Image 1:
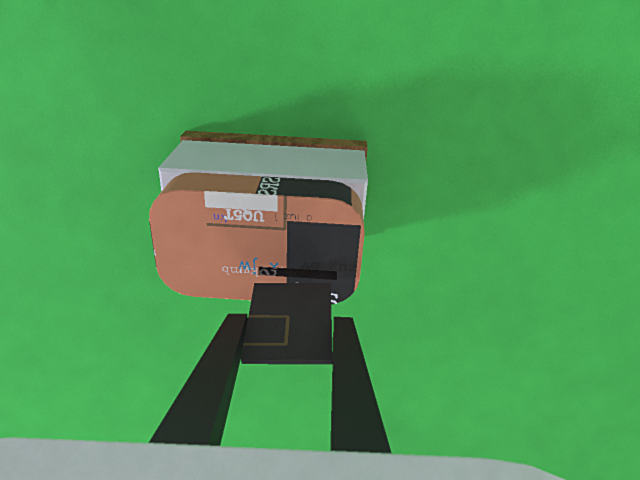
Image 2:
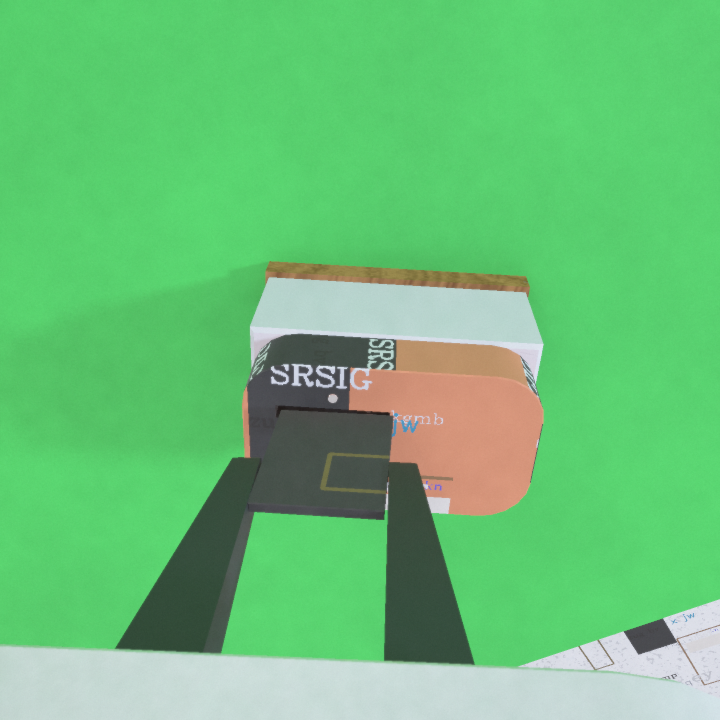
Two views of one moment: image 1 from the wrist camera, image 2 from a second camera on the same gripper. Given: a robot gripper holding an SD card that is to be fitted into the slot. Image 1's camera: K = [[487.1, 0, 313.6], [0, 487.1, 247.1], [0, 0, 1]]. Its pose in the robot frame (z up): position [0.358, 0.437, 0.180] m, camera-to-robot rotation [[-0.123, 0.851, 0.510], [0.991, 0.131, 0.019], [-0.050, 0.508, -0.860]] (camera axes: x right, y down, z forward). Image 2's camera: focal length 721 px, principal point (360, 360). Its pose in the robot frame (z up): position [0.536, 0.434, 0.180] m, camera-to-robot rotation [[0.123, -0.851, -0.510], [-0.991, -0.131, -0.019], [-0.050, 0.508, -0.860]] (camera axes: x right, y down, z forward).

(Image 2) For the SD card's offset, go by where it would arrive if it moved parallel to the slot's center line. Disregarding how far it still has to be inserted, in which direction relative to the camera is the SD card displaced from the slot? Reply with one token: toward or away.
toward
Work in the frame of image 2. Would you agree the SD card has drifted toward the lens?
Yes
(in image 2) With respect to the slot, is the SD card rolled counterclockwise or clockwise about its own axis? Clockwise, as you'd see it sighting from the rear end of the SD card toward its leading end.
Counterclockwise
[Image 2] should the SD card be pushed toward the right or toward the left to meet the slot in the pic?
toward the left
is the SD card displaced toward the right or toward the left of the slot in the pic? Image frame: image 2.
toward the right
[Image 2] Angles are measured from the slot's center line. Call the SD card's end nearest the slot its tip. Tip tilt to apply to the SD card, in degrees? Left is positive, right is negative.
+3°
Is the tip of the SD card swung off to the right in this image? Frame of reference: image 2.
Yes.
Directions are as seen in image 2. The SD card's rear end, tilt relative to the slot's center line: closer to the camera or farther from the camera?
Closer
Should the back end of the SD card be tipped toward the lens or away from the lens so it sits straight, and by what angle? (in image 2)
Away from the lens, 3°
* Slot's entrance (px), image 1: (297, 273)
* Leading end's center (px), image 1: (292, 285)
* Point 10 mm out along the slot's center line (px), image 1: (295, 291)
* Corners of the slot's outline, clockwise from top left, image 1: (258, 266), (337, 271), (336, 280), (258, 275)
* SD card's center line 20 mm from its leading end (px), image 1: (289, 329)
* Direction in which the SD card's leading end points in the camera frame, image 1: [0.01, -0.56, 0.83]
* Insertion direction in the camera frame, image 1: [0.05, -0.51, 0.86]
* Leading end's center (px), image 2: (337, 416)
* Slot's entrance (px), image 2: (332, 414)
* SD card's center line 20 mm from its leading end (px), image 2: (324, 471)
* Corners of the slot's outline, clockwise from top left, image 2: (274, 405), (390, 412), (389, 424), (275, 417)
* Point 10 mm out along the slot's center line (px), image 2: (328, 442)
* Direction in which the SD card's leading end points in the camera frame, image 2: [0.09, -0.45, 0.89]
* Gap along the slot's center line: 3.6 mm
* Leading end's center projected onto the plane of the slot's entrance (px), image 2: (338, 406)
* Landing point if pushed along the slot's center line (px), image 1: (293, 278)
